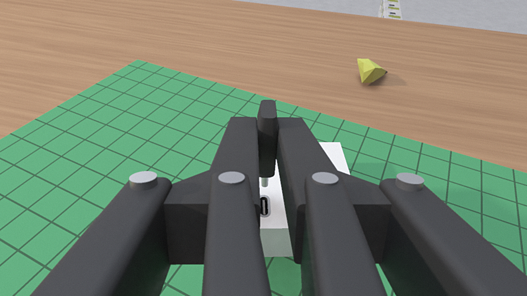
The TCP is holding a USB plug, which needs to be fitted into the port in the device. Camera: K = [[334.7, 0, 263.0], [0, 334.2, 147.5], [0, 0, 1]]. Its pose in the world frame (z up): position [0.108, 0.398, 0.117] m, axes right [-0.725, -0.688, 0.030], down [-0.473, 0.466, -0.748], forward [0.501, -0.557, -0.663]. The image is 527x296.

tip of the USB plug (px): (264, 178)
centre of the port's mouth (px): (263, 205)
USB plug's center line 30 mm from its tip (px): (268, 112)
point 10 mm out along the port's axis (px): (264, 187)
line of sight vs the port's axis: 38.7°
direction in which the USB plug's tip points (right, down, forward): [-0.03, 0.71, 0.71]
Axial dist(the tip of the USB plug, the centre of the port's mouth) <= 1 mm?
no
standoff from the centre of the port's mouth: 11.6 mm
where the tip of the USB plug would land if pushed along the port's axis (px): (263, 199)
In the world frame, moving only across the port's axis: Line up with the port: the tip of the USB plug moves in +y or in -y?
+y
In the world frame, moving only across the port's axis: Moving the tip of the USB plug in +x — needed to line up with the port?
no
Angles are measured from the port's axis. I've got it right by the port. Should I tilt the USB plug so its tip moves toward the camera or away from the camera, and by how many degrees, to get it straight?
Tip toward the camera, 3.3°
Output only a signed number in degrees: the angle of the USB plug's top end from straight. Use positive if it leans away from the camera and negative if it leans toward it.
-3.3
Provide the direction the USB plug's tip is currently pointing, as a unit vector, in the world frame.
[0.04, -0.04, -1.00]
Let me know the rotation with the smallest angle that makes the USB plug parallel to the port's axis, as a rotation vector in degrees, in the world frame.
[2, 2, 0]
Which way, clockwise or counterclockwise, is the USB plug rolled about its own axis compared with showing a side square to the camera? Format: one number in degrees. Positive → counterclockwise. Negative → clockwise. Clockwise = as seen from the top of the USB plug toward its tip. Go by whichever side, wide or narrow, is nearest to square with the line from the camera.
3.7
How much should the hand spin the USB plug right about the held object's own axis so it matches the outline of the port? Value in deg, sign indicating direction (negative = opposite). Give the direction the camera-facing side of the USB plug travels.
0.8
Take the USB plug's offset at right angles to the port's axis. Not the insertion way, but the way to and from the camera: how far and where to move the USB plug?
2.9 mm closer to the camera
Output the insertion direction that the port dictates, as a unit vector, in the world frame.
[0.00, 0.00, -1.00]
